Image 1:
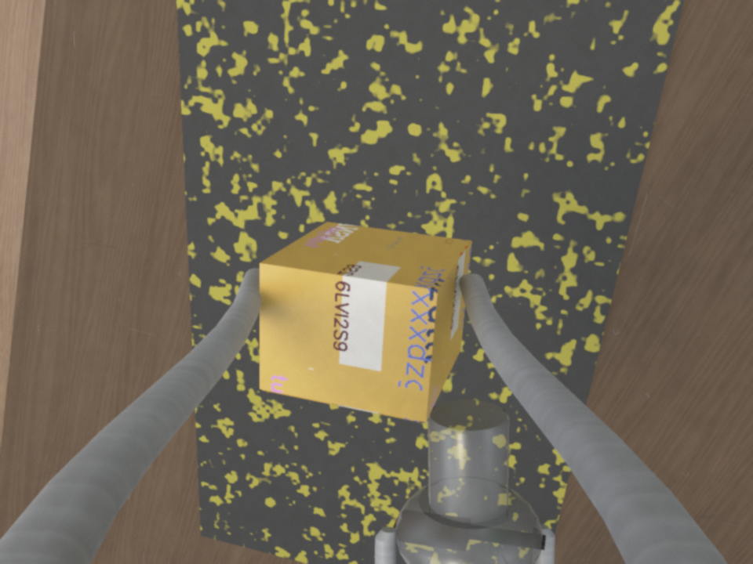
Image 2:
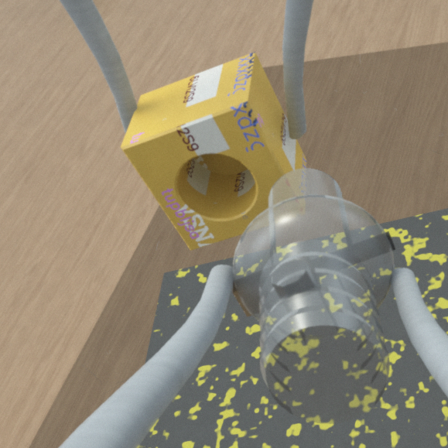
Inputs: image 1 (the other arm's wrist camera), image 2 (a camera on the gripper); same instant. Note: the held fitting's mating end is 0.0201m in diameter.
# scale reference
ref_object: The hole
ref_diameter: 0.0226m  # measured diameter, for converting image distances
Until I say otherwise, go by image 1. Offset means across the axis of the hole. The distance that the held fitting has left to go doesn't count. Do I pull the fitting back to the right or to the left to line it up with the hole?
left
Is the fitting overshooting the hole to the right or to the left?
right
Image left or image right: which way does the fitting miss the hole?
Image right
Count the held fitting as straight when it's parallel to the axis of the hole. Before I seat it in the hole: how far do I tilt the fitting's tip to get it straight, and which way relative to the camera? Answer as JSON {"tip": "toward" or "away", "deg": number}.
{"tip": "toward", "deg": 6}
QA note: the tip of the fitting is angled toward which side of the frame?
Left
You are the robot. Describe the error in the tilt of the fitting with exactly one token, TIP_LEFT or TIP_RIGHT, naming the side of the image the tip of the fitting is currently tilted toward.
TIP_LEFT
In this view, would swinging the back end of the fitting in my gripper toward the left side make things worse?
No
